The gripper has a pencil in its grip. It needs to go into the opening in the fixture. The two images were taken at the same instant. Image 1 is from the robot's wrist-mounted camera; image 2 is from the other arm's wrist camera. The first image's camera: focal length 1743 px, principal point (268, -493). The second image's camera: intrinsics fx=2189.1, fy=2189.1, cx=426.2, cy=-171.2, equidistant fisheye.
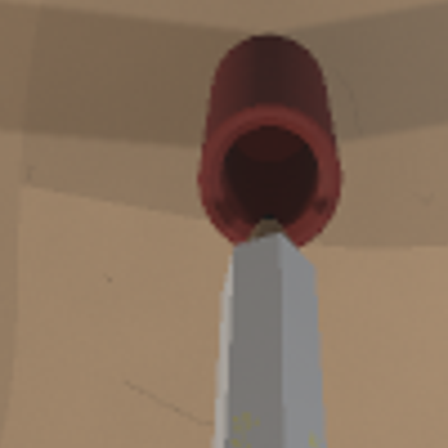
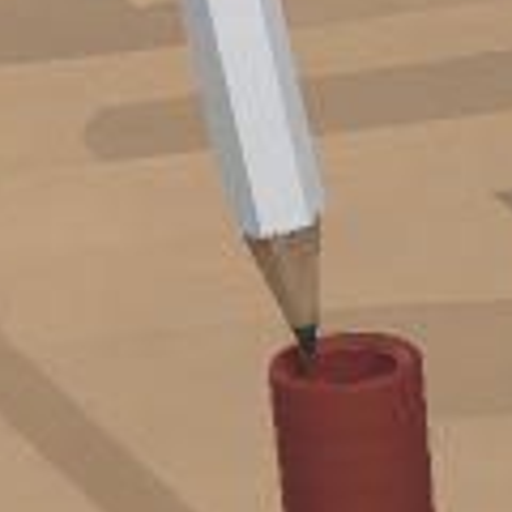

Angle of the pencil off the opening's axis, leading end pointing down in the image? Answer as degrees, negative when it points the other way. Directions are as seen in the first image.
-8

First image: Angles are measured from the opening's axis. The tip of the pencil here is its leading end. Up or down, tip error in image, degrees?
Up 8°

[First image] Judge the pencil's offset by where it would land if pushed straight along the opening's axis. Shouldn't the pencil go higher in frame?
Yes
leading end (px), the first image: (268, 217)
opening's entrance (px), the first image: (270, 180)
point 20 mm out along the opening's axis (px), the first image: (270, 228)
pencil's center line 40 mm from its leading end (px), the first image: (268, 396)
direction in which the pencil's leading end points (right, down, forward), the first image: [0.00, 0.00, 1.00]
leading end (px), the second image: (311, 354)
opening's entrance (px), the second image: (344, 358)
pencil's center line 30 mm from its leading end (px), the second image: (250, 92)
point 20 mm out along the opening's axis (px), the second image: (328, 181)
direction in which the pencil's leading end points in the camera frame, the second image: [0.19, 0.96, 0.19]
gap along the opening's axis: 1 mm
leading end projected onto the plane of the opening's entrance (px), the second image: (312, 365)
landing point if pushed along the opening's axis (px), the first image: (268, 214)

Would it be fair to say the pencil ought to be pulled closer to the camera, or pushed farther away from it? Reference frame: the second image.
pushed
